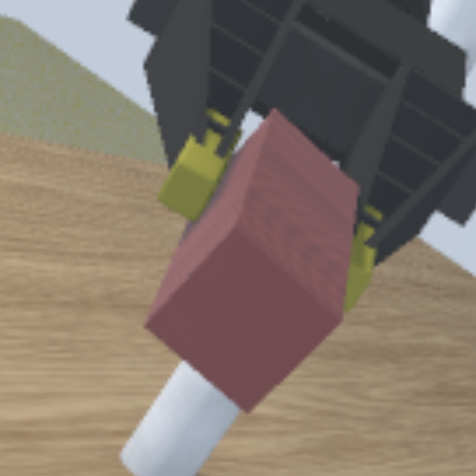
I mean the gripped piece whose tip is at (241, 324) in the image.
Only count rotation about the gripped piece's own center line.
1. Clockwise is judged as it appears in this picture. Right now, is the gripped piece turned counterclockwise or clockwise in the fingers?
clockwise

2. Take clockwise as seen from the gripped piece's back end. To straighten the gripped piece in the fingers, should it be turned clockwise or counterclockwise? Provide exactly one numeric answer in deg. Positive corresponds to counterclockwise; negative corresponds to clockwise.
-11.9

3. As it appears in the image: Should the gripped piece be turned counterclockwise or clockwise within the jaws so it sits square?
counterclockwise

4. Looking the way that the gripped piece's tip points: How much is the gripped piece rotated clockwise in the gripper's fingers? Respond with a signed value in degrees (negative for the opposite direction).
-11.9
